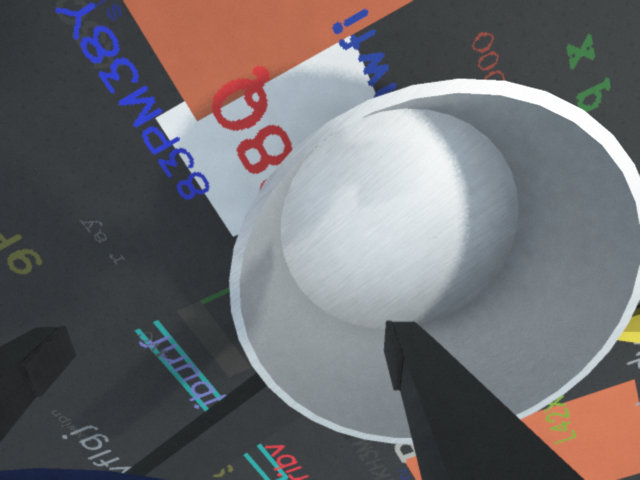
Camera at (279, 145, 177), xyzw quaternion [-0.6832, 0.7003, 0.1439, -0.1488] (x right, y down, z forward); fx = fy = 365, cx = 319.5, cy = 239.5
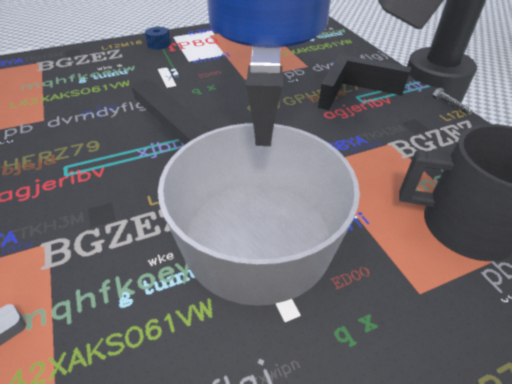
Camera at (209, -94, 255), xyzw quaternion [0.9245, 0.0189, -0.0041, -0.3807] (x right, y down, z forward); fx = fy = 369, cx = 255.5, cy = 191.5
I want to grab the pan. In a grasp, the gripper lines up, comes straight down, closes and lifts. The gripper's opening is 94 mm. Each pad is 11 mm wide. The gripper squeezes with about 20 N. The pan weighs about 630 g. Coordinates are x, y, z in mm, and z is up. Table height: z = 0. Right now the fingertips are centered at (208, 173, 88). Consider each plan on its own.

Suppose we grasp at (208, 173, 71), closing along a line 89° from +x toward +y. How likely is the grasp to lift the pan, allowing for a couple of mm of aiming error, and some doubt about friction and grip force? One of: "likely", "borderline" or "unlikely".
unlikely

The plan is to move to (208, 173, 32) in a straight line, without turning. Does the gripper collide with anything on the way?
No

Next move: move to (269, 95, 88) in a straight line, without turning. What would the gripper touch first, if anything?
Nothing

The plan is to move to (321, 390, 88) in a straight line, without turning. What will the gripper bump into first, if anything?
Nothing
